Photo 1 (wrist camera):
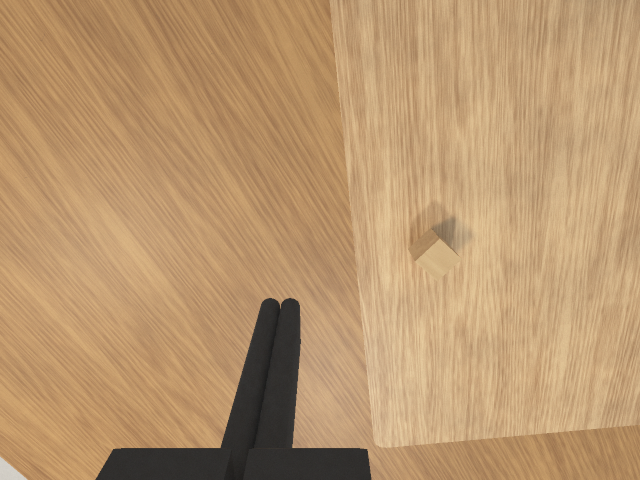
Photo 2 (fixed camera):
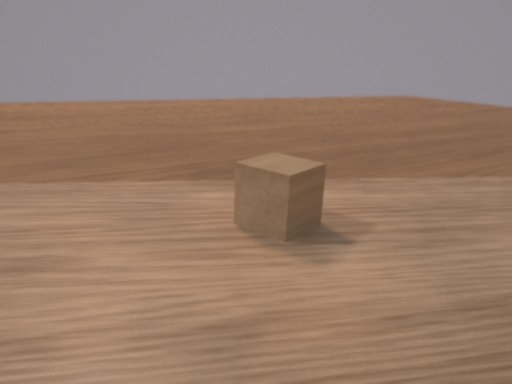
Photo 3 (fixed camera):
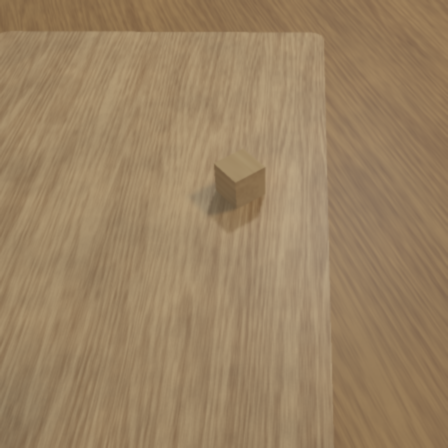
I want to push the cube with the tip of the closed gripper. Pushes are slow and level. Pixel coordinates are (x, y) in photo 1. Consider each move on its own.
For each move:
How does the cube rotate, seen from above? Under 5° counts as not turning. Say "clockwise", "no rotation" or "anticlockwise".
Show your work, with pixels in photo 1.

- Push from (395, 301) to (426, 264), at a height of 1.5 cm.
Center of mass: (433, 253)
The line of the push goes through the center of mass.
That leaves almost no lever to turn it.
Answer: no rotation

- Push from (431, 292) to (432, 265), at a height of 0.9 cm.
Center of mass: (433, 253)
The line of the push goes through the center of mass.
That leaves almost no lever to turn it.
Answer: no rotation
